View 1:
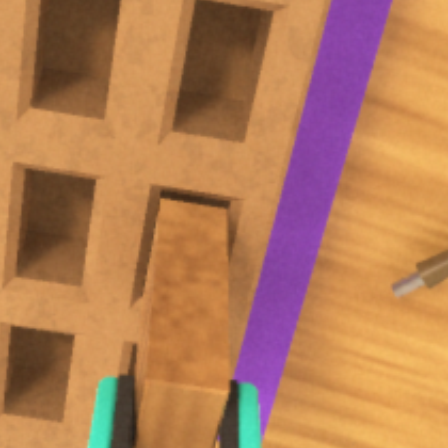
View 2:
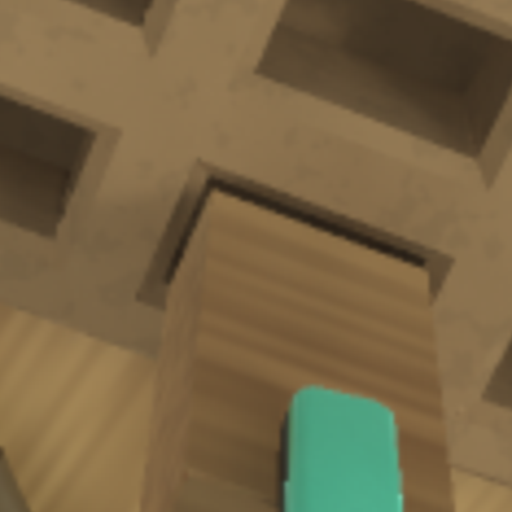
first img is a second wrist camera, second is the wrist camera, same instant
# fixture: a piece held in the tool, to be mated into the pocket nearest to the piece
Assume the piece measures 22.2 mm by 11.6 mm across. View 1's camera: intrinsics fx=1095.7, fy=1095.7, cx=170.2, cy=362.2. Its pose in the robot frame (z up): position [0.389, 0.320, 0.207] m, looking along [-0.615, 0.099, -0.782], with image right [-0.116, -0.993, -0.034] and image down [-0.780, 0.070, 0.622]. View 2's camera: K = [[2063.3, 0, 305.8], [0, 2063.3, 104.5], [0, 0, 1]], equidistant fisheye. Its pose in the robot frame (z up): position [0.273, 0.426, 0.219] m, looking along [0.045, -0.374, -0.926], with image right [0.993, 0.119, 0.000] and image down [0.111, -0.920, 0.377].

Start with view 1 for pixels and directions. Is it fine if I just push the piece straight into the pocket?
Yes. It's lined up and straight, so guide it straight in.

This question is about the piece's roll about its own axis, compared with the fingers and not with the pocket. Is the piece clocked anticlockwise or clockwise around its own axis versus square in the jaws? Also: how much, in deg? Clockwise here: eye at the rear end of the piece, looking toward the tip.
7.6 degrees clockwise
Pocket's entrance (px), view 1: (184, 256)
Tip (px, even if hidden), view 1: (183, 255)
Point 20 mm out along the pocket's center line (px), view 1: (181, 322)
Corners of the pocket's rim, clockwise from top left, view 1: (160, 195), (230, 207), (206, 312), (141, 302)
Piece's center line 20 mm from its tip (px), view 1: (180, 321)
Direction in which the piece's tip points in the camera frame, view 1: [0.03, -0.62, 0.78]
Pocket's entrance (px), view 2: (294, 279)
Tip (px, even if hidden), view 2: (297, 278)
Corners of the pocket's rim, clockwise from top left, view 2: (207, 183), (428, 267), (377, 371), (160, 290)
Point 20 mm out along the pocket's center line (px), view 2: (293, 382)
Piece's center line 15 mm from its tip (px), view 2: (296, 354)
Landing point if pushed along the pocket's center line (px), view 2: (297, 277)
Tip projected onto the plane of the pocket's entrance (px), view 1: (183, 255)
